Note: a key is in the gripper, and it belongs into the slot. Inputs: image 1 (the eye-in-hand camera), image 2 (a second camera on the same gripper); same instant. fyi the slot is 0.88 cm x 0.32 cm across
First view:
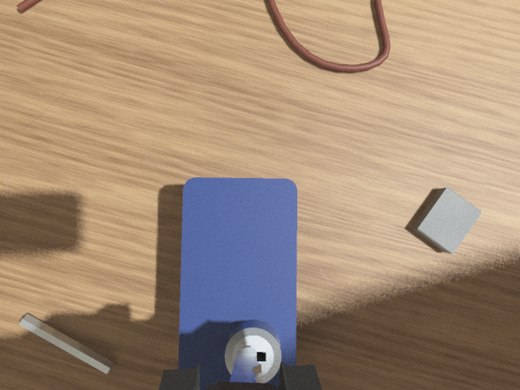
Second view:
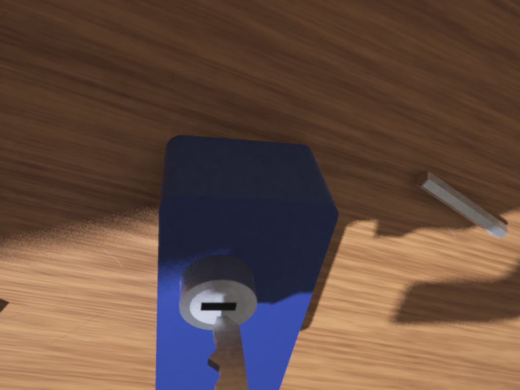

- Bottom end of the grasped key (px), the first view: [250, 351]
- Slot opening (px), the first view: [253, 356]
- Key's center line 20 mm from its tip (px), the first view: [245, 383]
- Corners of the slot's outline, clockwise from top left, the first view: [240, 351], [266, 352], [265, 361], [240, 361]
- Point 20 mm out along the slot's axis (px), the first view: [250, 387]
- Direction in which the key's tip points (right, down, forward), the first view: [0.04, 0.03, 1.00]
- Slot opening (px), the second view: [218, 306]
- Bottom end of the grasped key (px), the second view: [221, 319]
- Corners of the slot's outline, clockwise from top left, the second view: [201, 302], [236, 302], [235, 310], [200, 310]
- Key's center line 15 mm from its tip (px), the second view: [227, 374]
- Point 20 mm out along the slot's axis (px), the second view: [222, 382]
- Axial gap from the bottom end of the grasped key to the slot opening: 2.0 mm
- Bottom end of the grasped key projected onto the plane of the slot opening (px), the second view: [221, 312]
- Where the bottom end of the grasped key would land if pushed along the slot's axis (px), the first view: [250, 349]
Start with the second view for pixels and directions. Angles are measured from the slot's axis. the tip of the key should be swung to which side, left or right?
right
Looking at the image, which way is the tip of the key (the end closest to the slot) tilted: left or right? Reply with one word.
left
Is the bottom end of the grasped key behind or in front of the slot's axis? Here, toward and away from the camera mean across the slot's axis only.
Behind
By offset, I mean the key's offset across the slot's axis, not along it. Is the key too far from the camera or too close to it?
Too far from the camera, by 2.6 mm.
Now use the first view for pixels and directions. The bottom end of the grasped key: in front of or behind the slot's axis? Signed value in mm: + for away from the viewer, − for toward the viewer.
-2.4
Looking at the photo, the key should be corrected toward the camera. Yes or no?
No
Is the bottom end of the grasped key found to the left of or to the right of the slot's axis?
Left
